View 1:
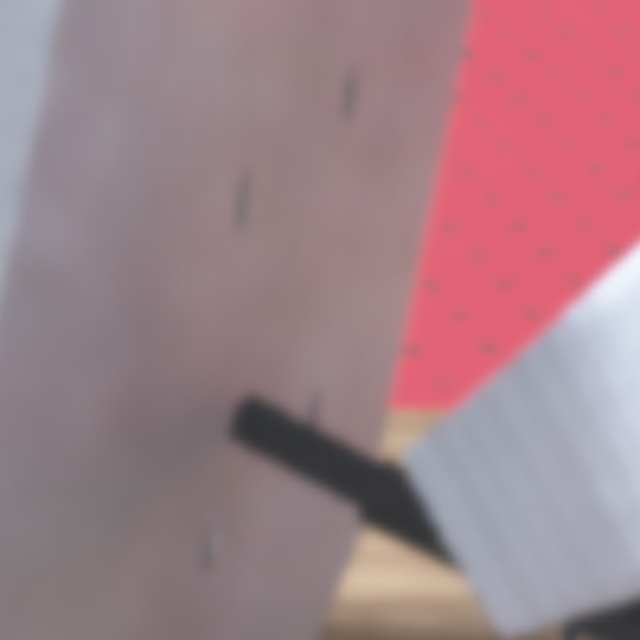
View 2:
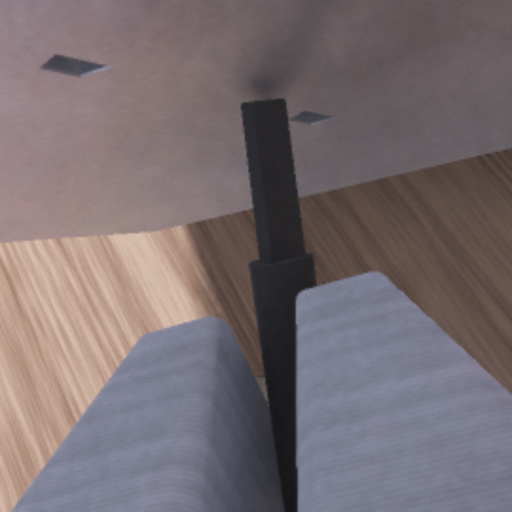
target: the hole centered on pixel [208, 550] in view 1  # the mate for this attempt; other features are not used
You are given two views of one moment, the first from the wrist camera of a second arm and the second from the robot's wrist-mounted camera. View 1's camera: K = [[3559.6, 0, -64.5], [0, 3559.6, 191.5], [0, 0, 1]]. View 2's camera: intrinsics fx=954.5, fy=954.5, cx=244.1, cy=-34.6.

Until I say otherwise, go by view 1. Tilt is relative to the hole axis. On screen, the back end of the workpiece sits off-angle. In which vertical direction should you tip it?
Up
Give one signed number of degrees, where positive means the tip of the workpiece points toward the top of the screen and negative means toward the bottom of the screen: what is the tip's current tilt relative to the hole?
14.4
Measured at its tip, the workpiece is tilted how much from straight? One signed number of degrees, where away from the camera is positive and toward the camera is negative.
+5.7°
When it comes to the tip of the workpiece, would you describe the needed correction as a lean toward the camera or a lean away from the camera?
Toward
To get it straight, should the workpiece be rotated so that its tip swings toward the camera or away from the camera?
Toward the camera
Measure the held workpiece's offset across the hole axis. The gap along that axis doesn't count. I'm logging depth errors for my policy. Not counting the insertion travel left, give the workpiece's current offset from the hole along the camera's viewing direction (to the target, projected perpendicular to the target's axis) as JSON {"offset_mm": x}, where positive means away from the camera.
{"offset_mm": -2.8}
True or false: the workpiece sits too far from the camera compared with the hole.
False
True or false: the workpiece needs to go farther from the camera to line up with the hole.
True
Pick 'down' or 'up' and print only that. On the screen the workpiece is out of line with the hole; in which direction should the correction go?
down
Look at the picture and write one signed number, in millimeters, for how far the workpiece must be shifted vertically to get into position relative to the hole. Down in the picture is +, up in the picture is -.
+10.8 mm
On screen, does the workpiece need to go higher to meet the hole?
No
